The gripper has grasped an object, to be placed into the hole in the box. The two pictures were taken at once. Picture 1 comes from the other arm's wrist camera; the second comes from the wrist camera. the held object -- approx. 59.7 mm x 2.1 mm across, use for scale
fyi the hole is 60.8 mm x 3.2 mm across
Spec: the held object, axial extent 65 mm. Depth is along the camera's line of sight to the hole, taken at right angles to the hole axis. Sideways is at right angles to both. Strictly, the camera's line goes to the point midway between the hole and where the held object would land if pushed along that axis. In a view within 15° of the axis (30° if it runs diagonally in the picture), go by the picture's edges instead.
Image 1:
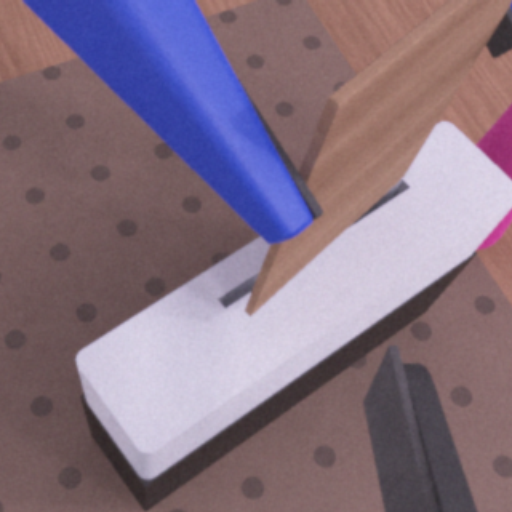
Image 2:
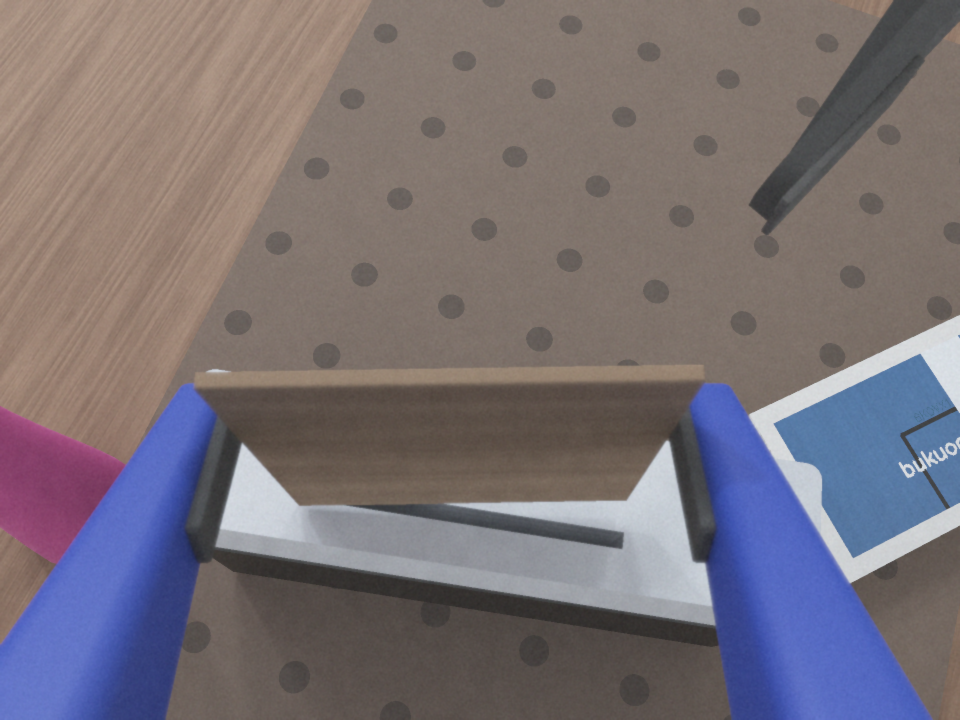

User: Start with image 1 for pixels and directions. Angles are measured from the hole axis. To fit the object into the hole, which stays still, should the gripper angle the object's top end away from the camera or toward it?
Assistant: Angle the top end 3 degrees toward the camera.
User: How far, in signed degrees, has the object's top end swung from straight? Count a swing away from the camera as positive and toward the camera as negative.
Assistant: +3°
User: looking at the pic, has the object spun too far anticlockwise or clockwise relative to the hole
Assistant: anticlockwise
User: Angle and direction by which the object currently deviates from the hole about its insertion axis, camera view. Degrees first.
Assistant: 9° counterclockwise
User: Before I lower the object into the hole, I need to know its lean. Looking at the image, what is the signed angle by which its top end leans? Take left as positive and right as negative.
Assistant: -2°
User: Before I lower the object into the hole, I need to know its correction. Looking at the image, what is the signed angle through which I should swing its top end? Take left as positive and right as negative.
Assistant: 2°
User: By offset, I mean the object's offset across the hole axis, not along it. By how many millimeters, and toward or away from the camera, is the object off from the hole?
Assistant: 1 mm toward the camera.
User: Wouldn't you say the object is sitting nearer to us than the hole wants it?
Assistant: Yes
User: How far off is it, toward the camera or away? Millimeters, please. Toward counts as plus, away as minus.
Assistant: +1 mm
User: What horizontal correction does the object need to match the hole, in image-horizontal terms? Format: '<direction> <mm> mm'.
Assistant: left 2 mm
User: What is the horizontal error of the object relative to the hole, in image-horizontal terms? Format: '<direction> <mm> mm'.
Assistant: right 2 mm
